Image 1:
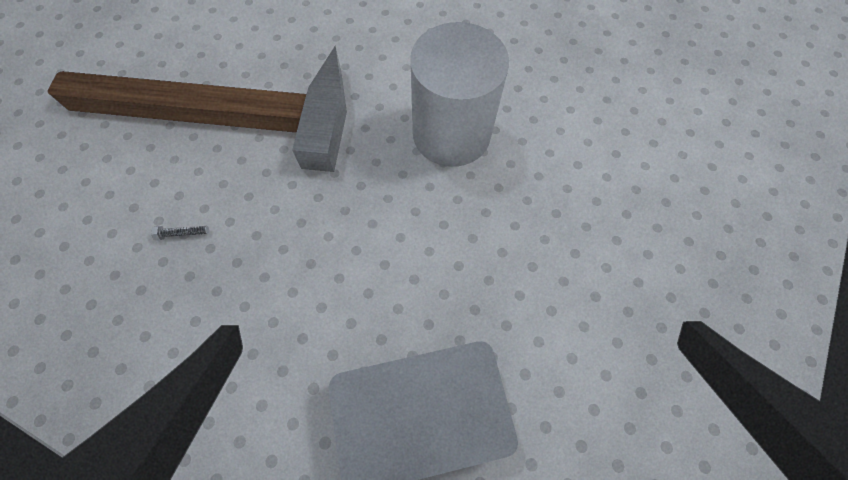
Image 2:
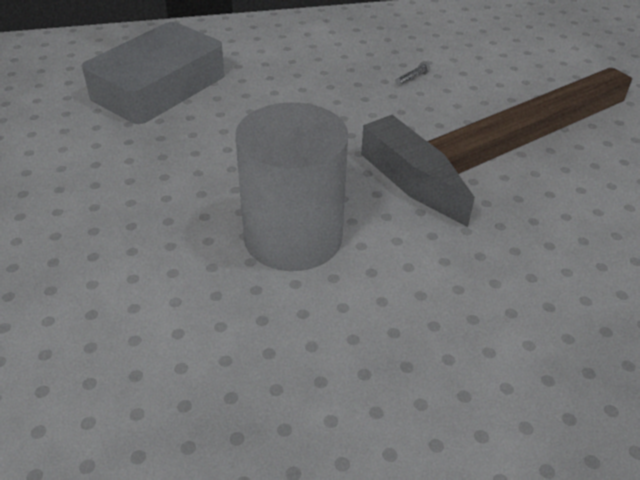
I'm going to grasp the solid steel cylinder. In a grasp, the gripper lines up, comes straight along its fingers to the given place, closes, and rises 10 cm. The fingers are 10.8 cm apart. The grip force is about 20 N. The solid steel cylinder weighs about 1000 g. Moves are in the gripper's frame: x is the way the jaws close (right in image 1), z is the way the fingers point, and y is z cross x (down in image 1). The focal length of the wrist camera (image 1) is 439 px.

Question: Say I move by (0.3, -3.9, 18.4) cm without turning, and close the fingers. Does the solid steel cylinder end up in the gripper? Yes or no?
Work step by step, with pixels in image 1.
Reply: Open fingertips: (350, 96) and (532, 95)
Their height above the table: 2.7 cm
Way in: clear.
The fingers overlap it by 4.8 cm from their tips.
Width at the pads: 5.0 cm
Once gripped, the pads press on it head-on.
Weight: about 1000 g
Center of mass: (455, 100)
The pads can hold that.
Answer: Yes

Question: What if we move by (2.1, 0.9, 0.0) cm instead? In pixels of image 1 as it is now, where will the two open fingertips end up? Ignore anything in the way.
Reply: (328, 364) and (752, 360)

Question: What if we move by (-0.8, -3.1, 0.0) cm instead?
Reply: (180, 216) and (677, 213)
